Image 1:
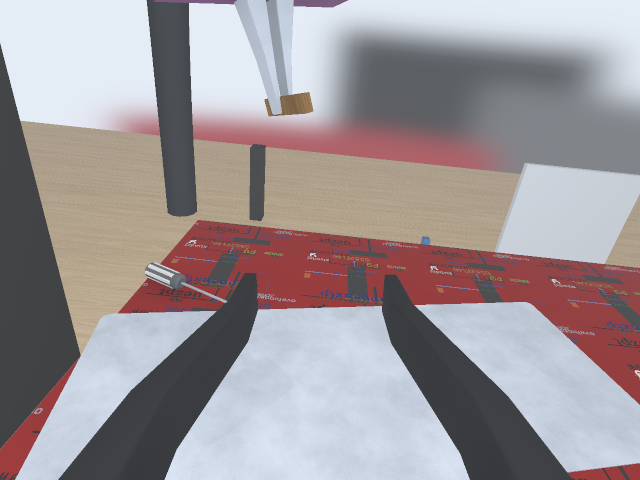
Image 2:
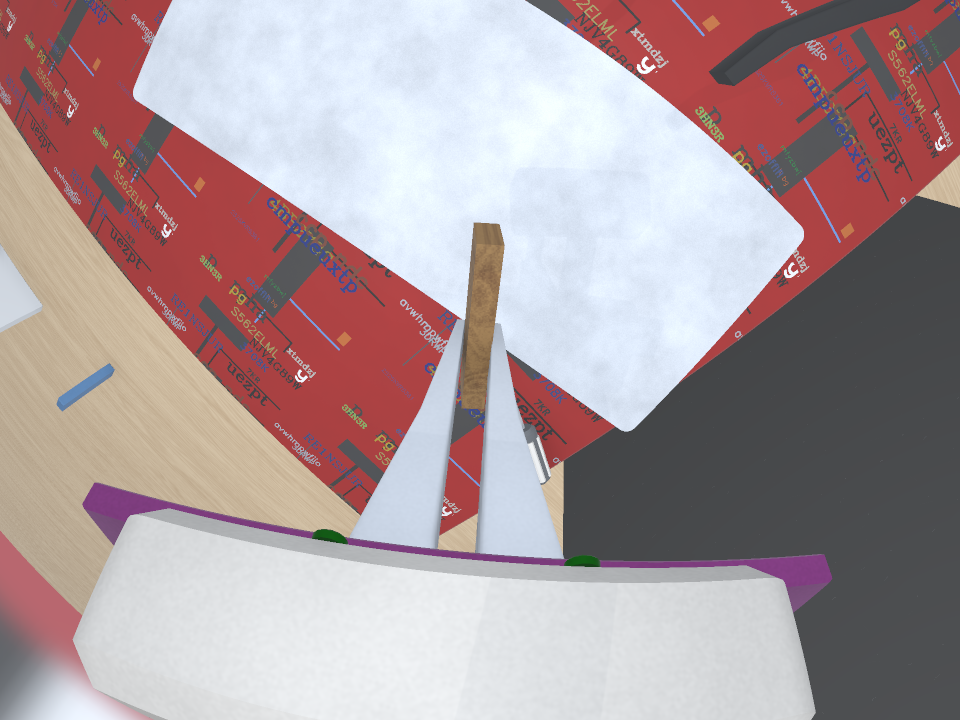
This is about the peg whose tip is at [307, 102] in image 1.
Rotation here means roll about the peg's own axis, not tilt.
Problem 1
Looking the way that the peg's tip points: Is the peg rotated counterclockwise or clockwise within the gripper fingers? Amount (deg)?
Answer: 7° clockwise
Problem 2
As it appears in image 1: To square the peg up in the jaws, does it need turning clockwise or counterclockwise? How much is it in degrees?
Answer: 7° clockwise
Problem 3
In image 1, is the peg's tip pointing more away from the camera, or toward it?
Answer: toward
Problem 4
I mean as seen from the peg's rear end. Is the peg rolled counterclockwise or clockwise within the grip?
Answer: clockwise
